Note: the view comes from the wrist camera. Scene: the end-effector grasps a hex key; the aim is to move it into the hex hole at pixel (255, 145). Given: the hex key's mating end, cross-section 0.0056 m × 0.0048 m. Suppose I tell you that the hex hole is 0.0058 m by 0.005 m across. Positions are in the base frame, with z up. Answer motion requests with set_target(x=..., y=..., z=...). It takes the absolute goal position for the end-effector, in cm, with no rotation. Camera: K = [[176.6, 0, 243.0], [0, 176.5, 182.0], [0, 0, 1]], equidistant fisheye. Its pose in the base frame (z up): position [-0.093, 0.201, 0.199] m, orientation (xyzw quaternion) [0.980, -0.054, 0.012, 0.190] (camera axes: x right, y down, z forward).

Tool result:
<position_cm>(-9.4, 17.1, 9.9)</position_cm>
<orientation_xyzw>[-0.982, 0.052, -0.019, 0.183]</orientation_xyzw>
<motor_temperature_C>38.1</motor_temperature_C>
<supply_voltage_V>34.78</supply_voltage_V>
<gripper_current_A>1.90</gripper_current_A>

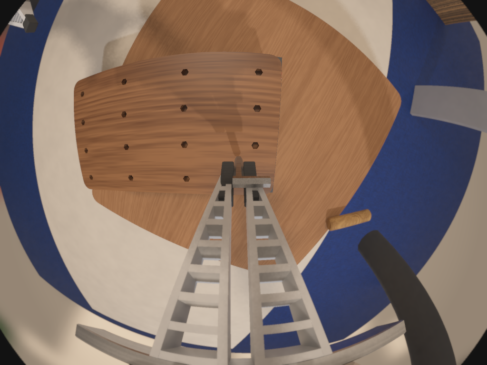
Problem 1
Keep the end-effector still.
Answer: set_target(x=-9.4, y=17.1, z=9.9)

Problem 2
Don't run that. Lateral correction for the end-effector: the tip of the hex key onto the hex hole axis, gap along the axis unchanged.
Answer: set_target(x=-8.1, y=17.9, z=9.9)
